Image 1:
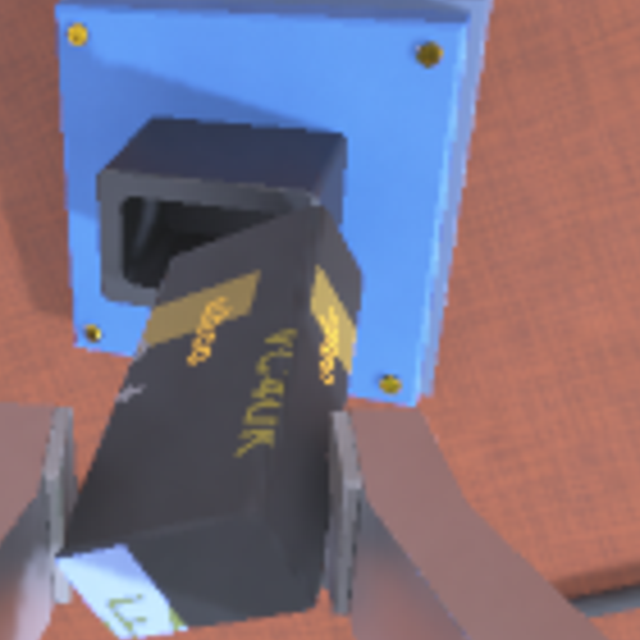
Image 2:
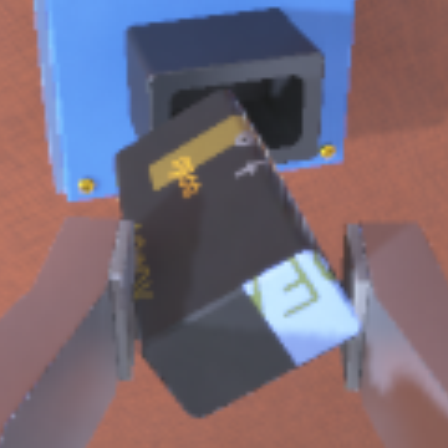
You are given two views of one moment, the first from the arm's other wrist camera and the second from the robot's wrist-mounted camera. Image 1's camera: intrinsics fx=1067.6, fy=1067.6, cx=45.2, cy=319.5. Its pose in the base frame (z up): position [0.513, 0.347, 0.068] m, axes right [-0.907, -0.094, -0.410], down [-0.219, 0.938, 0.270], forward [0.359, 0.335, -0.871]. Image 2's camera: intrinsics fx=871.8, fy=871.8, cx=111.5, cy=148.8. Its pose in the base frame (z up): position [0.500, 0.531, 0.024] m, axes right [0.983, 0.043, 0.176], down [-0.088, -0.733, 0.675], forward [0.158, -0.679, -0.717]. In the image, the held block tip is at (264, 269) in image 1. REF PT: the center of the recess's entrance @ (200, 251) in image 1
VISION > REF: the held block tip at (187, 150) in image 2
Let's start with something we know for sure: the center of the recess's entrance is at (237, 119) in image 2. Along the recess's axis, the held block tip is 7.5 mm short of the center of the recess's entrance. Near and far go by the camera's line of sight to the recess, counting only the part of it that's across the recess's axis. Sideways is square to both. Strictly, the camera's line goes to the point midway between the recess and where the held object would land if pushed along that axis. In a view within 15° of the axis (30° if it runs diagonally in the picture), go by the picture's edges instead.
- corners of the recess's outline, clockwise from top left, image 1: (119, 194), (288, 214), (283, 308), (122, 283)
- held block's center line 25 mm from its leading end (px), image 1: (241, 357)
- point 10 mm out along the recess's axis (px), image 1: (184, 275)
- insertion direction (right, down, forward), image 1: [0.41, -0.48, 0.77]
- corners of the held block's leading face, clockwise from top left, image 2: (112, 156), (225, 87), (261, 145), (151, 210)
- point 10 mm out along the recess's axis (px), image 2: (250, 139)
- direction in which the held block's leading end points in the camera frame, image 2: [-0.06, -0.40, 0.91]
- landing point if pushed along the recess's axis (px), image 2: (179, 135)
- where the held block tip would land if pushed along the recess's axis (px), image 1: (275, 251)
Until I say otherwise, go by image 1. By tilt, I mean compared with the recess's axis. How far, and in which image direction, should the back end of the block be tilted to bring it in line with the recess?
8° to the left
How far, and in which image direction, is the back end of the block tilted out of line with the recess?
8° to the right
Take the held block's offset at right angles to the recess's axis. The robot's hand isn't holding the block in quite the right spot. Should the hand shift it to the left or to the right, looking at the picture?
It should shift it to the left.
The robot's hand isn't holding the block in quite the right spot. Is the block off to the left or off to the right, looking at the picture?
It's off to the right.
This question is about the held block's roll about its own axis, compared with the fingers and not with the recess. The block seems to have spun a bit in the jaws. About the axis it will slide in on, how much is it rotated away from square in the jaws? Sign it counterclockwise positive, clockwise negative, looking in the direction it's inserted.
30°
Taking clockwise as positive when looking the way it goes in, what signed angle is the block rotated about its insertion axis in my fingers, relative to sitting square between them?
-30°
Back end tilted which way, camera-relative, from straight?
Away from the camera.
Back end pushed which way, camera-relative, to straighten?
Toward the camera.
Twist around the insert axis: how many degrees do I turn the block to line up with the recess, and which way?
28°, clockwise
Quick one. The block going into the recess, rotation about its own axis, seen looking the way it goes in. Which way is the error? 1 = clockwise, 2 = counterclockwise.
2
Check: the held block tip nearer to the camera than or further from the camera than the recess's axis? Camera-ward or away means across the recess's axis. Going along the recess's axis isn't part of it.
nearer
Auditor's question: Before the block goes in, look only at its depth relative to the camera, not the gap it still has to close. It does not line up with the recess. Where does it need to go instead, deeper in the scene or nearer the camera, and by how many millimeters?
Deeper in the scene, 8.0 mm
